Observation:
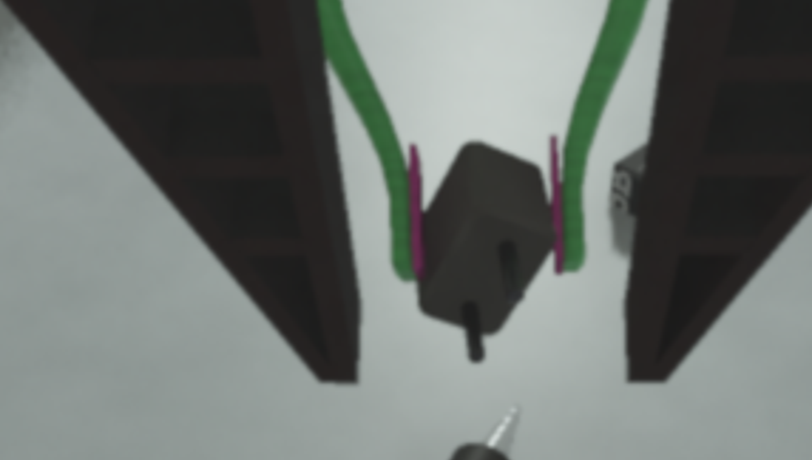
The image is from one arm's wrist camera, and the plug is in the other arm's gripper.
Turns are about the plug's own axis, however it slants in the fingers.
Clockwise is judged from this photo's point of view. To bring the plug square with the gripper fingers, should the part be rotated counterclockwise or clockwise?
Counterclockwise
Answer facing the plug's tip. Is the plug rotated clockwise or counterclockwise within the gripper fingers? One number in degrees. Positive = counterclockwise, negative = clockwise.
-31
